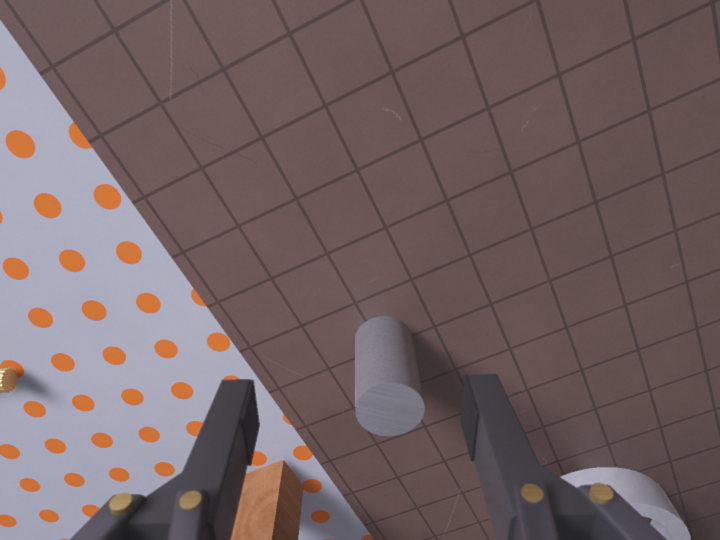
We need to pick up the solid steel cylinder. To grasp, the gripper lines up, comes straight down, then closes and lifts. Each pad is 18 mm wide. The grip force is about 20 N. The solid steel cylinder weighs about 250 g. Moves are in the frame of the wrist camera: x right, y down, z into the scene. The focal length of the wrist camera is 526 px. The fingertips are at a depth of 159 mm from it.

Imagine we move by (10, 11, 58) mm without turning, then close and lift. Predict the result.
It's held firmly, and lifts cleanly.

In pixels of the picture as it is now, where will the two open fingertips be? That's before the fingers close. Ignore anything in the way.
(308, 394) and (458, 391)

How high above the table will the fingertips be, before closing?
46 mm
